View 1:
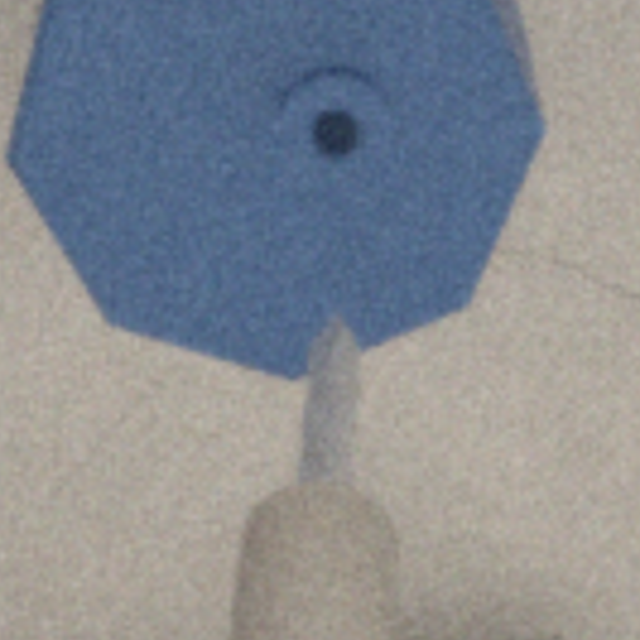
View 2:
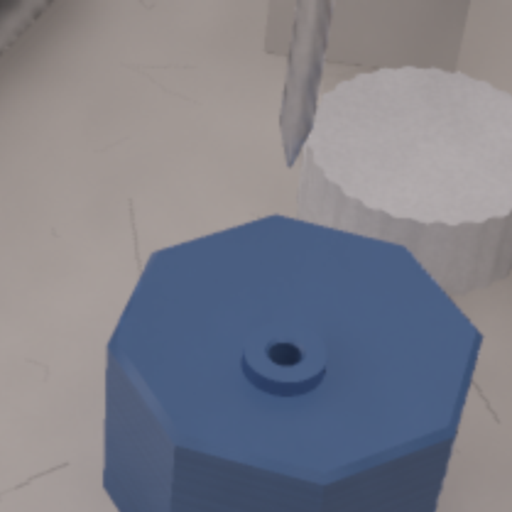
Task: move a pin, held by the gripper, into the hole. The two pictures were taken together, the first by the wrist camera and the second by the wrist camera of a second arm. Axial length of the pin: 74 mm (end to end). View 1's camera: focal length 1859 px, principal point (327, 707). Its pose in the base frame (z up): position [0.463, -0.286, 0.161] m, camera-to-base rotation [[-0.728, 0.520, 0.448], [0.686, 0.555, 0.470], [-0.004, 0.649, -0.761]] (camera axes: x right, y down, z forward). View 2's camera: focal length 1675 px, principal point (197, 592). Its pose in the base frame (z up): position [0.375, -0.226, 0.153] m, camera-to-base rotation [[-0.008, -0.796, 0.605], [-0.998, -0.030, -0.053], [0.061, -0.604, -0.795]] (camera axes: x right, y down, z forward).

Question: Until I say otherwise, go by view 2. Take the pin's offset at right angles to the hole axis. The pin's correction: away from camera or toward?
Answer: Toward the camera.
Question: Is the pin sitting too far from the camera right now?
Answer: Yes
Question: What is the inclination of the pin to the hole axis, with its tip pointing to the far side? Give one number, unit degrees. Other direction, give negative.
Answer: -2
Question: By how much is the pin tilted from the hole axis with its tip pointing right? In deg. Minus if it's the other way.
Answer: -1
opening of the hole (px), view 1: (335, 135)
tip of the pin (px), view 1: (337, 316)
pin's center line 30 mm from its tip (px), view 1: (317, 584)
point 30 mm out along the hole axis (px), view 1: (335, 333)
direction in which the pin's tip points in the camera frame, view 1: [0.04, -0.65, 0.76]
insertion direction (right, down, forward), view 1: [0.00, -0.65, 0.76]
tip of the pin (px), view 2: (289, 166)
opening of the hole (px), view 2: (285, 351)
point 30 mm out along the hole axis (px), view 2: (318, 118)
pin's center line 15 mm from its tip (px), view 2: (311, 28)
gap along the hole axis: 23.1 mm
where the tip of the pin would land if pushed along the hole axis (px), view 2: (267, 340)
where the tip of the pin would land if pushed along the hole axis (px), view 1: (337, 167)
